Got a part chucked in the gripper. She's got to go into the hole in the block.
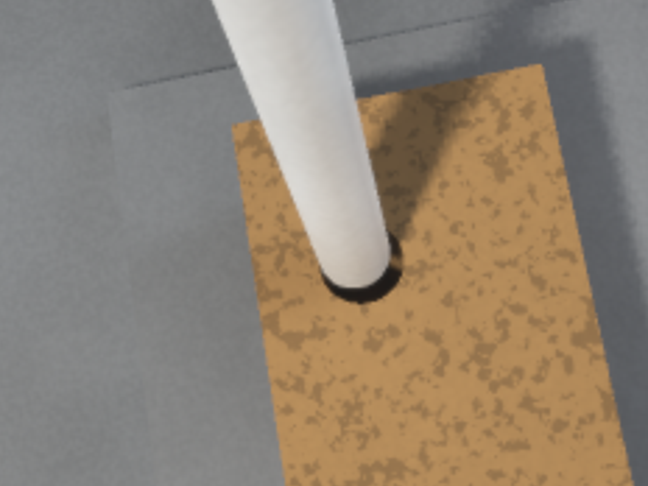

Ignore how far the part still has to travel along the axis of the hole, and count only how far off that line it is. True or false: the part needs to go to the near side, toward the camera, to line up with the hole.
True
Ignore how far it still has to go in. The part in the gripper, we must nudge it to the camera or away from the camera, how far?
To the camera, 0.7 mm.
